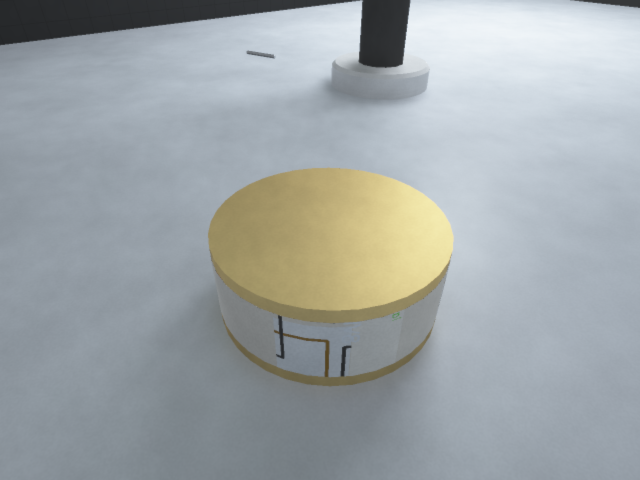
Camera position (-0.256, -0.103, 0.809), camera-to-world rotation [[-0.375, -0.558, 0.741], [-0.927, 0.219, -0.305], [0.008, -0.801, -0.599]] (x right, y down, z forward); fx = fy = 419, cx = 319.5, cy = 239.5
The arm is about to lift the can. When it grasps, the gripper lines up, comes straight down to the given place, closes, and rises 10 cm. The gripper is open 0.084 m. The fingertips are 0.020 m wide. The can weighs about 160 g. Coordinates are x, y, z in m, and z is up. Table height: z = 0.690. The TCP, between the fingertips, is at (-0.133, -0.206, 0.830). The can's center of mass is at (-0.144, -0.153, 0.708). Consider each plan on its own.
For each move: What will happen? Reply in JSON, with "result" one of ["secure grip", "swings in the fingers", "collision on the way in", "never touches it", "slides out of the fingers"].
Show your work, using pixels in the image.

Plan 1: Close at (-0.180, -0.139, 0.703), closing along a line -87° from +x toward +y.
Open fingertips: (196, 403) and (439, 310)
Their height above the table: 0.013 m
Way in: a finger hits the can at (433, 243).
Answer: {"result": "collision on the way in"}

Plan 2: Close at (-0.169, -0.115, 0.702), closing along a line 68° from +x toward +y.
Open fingertips: (115, 348) and (381, 351)
Their height above the table: 0.012 m
Way in: a finger hits the can at (386, 276).
Answer: {"result": "collision on the way in"}
